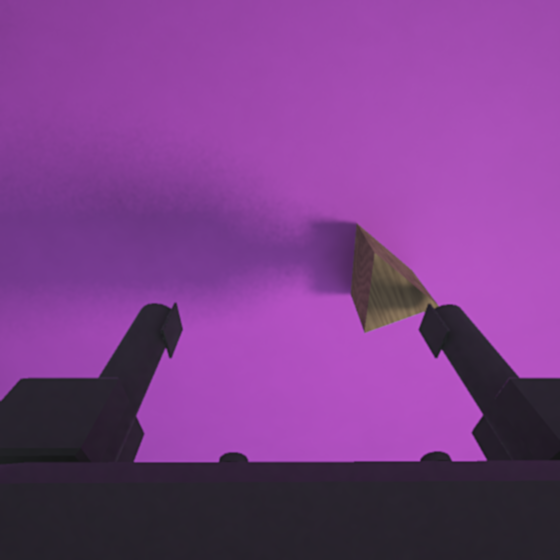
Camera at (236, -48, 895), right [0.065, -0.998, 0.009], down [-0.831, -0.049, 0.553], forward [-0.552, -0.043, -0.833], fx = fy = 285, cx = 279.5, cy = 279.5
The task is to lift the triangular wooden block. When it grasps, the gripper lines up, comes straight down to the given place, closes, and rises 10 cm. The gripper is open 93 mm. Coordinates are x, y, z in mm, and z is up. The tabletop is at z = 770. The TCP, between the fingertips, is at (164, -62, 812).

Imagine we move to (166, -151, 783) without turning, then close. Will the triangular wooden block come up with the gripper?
No.
